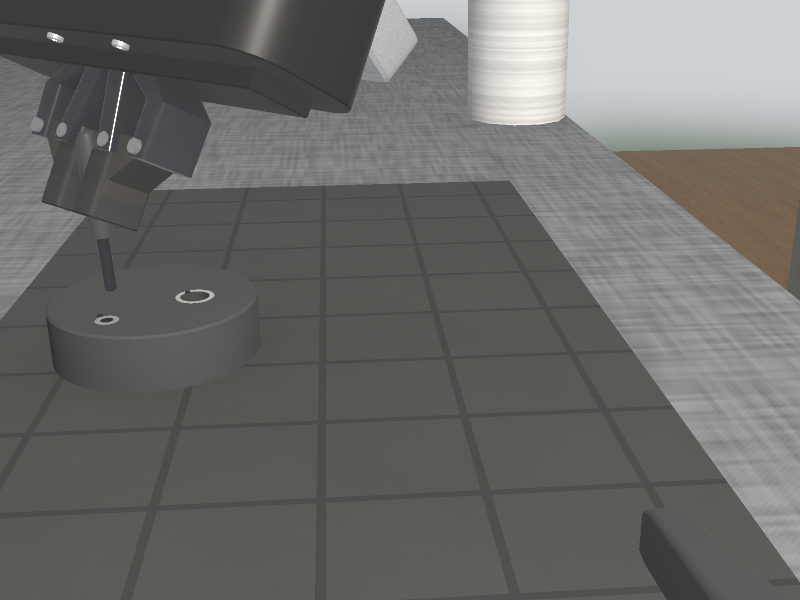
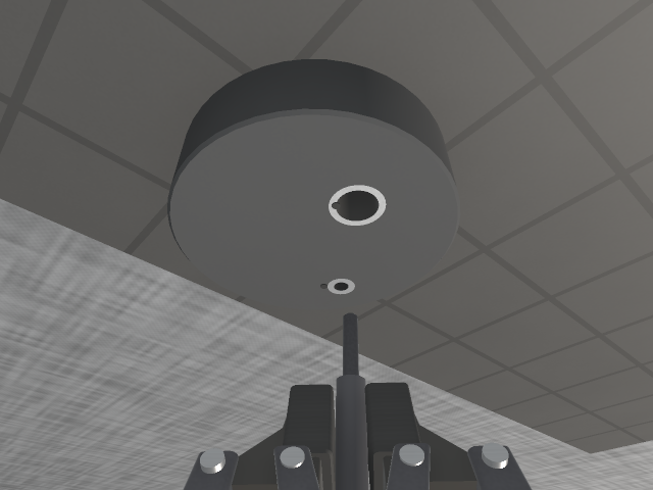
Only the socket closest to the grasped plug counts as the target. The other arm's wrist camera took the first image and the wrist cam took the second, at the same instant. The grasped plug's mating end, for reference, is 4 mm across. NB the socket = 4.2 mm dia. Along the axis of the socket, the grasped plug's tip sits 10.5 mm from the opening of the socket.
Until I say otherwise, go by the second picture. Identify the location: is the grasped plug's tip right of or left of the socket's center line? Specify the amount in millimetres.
right, 2 mm
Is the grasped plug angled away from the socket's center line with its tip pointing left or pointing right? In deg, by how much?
right, 2°
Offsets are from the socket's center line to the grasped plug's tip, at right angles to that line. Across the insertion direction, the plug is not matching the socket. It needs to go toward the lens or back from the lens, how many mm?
Back from the lens, 2 mm.
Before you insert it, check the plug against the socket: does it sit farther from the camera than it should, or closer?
Closer
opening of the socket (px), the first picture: (106, 320)
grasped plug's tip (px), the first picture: (111, 289)
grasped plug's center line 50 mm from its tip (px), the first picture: (85, 134)
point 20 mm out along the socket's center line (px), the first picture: (99, 261)
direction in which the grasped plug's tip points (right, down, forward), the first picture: [0.05, 0.93, 0.35]
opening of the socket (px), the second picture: (341, 286)
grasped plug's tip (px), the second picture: (350, 315)
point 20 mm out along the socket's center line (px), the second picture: (343, 350)
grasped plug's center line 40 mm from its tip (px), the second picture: (351, 479)
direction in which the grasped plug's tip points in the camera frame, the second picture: [0.03, -0.79, 0.61]
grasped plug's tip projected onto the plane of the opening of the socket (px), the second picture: (348, 283)
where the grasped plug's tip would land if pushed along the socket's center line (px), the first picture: (114, 320)
